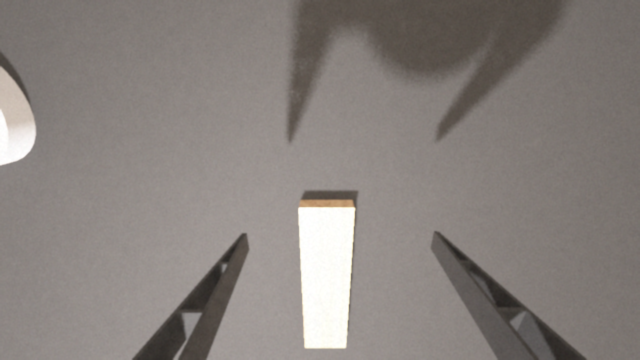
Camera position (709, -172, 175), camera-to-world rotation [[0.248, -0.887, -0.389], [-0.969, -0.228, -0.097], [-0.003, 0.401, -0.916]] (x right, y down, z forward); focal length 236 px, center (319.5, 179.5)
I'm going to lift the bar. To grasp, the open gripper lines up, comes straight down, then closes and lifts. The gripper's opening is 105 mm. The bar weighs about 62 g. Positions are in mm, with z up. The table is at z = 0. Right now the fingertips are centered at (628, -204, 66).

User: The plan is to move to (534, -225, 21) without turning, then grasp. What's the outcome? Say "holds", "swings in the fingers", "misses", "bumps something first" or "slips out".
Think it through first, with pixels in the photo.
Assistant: Open fingertips: (272, 296) and (387, 295)
Their height above the table: 21 mm
Way in: clear.
Between the pads: nothing. They close 8 mm short of it.
Answer: misses
